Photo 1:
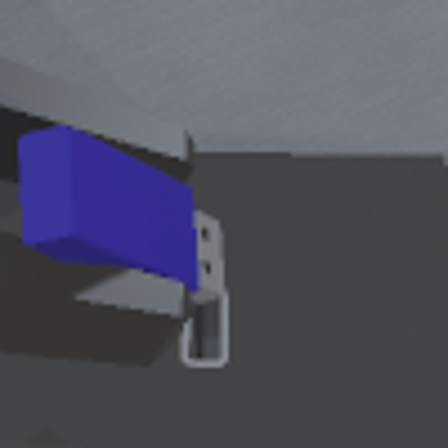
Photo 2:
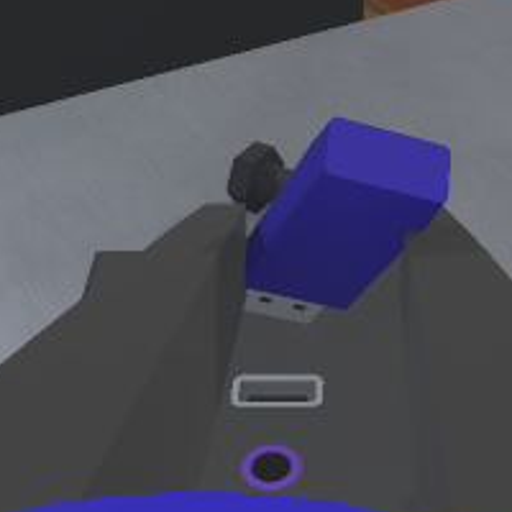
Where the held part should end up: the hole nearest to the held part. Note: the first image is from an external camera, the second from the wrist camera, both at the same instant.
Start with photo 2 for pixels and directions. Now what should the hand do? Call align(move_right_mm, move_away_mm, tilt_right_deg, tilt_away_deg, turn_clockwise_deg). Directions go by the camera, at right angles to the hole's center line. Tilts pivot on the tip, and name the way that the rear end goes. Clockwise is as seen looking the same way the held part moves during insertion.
align(-0.1, -0.8, -18, 30, 0)
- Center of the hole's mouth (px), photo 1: [205, 327]
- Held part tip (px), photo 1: [210, 261]
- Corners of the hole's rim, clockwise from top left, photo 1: [190, 294], [221, 295], [220, 361], [188, 360]
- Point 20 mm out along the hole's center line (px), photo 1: [204, 251]
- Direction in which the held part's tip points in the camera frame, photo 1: [0.52, 0.28, 0.80]
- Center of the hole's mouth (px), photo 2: [277, 390]
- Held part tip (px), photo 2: [273, 303]
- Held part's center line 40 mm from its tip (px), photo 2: [363, 191]
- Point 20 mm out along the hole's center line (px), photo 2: [272, 294]
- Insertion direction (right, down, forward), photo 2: [0.00, 0.83, 0.56]
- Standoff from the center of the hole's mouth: 1.75 cm
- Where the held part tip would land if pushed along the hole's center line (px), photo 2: [278, 387]
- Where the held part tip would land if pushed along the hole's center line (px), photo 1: [210, 327]
